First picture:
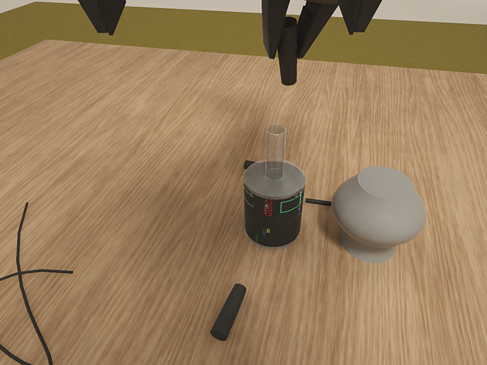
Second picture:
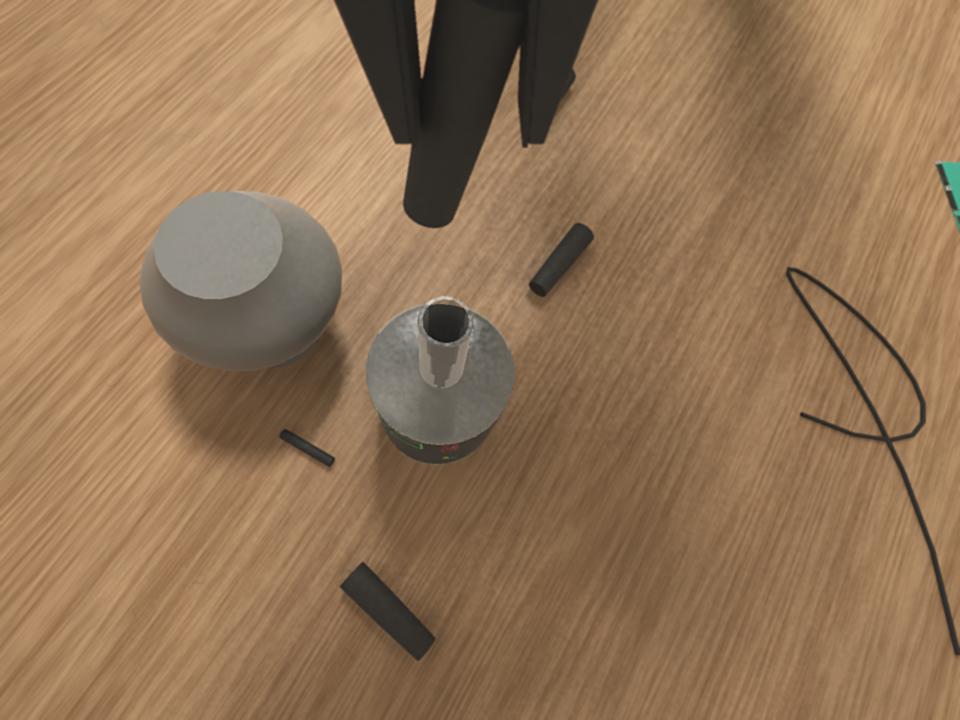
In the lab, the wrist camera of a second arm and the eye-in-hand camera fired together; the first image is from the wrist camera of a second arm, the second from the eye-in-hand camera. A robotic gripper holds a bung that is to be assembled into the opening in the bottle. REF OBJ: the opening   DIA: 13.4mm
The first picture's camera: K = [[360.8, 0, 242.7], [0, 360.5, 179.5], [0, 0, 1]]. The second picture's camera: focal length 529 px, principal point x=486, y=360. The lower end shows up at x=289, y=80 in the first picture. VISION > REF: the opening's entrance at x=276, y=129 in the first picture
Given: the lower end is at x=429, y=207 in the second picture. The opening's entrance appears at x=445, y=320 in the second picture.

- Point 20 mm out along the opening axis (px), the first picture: x=277, y=107
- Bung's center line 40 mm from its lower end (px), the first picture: x=286, y=29
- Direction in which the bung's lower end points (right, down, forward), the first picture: [0.14, 0.61, 0.78]
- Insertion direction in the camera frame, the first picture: [0.02, 0.78, 0.62]
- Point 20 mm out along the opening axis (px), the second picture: x=448, y=291
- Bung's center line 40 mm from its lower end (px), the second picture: x=480, y=16
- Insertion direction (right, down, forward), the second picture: [-0.11, 0.30, 0.95]
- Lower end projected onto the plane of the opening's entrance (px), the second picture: x=428, y=295
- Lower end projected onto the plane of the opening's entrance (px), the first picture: x=285, y=133
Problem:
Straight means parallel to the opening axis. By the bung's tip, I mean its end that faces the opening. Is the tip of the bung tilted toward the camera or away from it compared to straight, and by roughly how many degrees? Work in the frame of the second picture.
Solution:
Toward the camera, 11°
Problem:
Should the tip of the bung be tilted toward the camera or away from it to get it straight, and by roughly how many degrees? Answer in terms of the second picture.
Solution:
Away from the camera, 11°
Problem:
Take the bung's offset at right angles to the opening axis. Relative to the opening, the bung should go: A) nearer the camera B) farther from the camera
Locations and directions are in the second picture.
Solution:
A
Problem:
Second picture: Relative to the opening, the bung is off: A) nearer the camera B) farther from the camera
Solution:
B
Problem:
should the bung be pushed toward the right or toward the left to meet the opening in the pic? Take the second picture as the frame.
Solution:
toward the right
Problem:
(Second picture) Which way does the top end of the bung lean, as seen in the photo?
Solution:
Right
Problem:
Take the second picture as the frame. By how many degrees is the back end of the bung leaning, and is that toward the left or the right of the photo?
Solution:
10°, toward the right.
